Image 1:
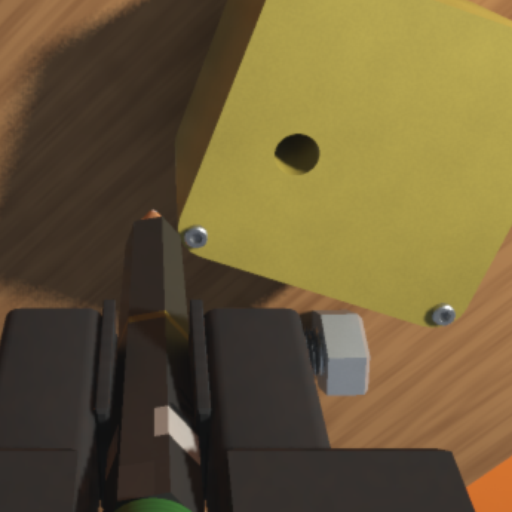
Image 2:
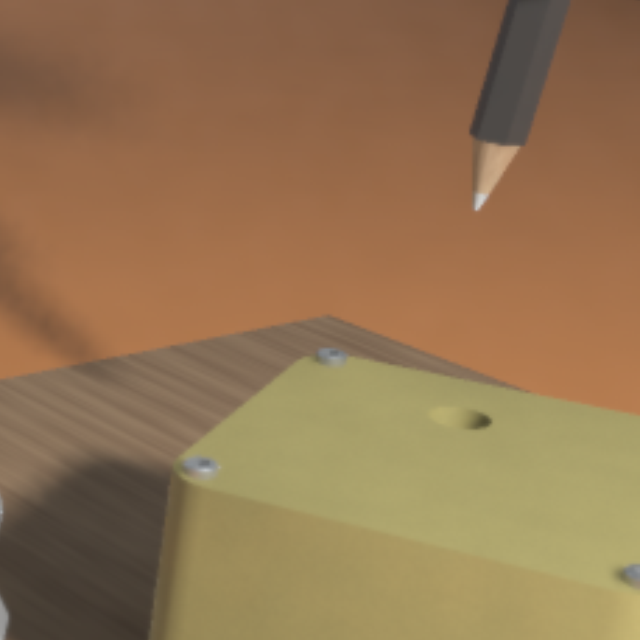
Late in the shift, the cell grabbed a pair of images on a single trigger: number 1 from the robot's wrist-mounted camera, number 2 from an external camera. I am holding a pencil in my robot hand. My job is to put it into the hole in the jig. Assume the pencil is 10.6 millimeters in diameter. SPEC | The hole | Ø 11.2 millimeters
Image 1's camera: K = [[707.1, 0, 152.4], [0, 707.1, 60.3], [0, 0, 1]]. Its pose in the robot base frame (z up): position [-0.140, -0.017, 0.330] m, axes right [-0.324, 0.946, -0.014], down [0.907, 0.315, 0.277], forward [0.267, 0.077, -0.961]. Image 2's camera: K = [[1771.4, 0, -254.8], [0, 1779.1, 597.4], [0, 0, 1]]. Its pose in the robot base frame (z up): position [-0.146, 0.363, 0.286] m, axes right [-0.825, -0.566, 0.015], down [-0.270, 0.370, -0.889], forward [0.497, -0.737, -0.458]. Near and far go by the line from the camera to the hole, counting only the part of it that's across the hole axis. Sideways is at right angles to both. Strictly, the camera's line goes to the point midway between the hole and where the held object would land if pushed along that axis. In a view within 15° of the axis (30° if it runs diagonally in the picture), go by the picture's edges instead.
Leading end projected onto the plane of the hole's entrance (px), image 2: (445, 356)
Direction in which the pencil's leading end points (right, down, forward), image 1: [0.00, -0.19, 0.98]
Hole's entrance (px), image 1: (297, 154)
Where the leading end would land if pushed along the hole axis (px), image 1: (154, 154)
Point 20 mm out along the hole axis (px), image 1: (313, 191)
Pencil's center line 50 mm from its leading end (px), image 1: (152, 357)

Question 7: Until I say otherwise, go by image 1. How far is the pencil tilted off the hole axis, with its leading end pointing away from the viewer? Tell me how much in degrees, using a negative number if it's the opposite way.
5

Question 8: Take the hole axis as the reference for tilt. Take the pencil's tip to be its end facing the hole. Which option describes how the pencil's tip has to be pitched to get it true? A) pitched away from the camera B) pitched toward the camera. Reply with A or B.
B

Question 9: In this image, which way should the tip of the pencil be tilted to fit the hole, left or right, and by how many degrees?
Right, 2 degrees
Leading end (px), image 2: (475, 209)
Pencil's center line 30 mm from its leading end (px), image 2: (523, 50)
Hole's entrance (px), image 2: (459, 417)
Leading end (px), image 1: (152, 212)
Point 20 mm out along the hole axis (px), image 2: (482, 312)

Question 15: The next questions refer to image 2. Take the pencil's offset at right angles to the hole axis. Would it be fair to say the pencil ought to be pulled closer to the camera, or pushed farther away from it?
pulled

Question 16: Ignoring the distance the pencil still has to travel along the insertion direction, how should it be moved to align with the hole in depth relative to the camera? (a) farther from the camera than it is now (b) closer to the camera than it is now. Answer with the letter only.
b
